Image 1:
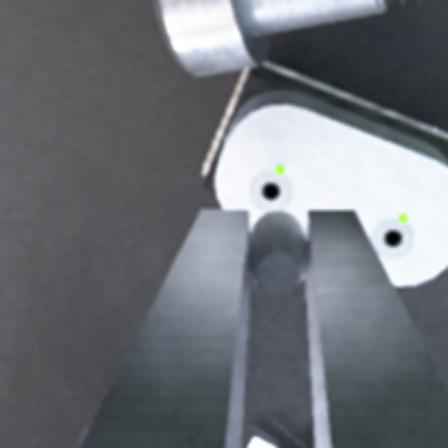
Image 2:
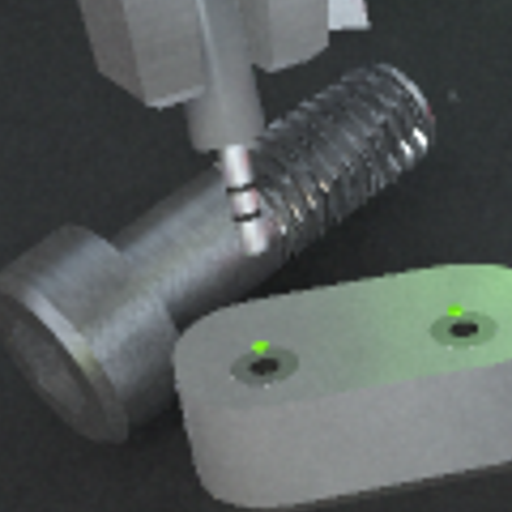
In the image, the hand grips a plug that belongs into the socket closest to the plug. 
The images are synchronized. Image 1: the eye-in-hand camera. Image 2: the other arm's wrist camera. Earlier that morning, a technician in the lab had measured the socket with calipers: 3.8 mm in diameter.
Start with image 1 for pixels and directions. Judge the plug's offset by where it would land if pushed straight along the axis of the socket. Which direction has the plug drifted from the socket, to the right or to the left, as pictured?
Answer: It has drifted to the right.
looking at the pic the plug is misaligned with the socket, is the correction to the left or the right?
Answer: to the left
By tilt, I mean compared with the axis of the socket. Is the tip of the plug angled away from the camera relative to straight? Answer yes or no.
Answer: yes
